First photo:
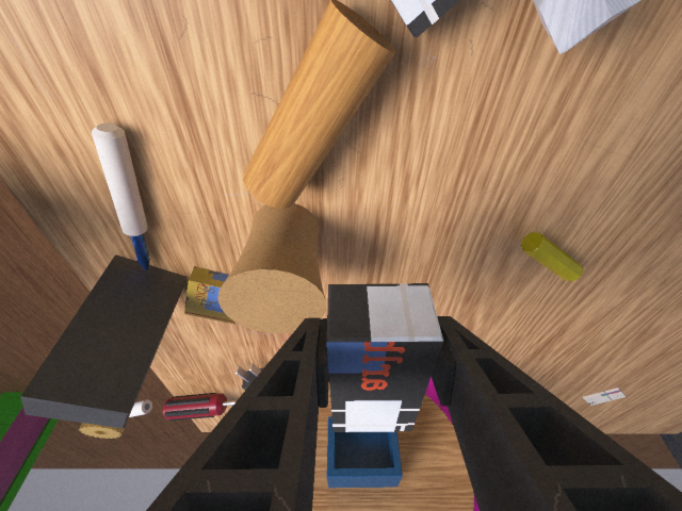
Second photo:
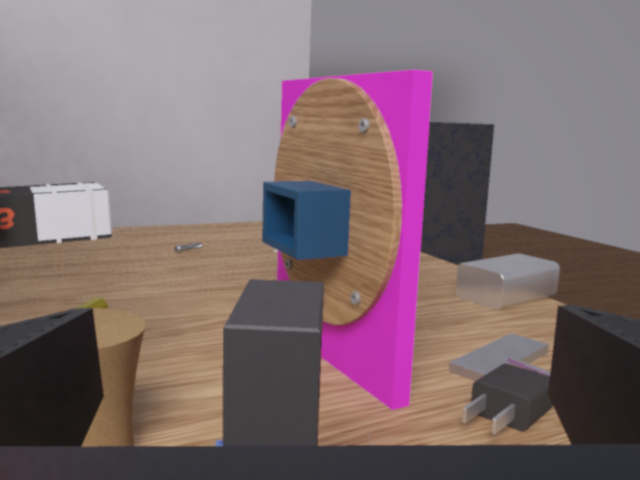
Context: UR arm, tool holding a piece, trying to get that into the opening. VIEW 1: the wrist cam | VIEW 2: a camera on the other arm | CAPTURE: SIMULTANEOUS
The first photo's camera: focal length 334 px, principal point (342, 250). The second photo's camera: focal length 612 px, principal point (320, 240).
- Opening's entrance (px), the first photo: (363, 444)
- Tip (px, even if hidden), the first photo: (370, 406)
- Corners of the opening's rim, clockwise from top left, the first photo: (334, 423), (389, 422), (394, 468), (334, 468)
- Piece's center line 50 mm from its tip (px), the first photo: (379, 329)
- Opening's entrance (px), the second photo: (279, 218)
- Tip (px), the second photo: (104, 208)
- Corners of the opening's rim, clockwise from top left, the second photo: (265, 190), (295, 199), (293, 249), (264, 236)
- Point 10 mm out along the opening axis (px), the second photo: (259, 219)
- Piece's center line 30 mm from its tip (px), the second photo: (22, 214)
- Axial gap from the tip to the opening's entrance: 7.76 cm
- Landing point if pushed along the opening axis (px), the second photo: (279, 202)
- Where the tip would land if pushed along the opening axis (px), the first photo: (363, 460)
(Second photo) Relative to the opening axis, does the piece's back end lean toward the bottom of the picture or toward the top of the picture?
Down
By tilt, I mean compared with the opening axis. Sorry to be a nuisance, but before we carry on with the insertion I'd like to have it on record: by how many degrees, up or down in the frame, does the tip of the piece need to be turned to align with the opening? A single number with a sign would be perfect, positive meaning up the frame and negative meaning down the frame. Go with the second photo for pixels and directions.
-2°
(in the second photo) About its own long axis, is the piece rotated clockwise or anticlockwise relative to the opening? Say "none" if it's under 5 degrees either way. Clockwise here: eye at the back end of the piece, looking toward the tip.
none
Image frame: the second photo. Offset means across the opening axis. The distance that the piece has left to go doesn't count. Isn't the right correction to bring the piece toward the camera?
No
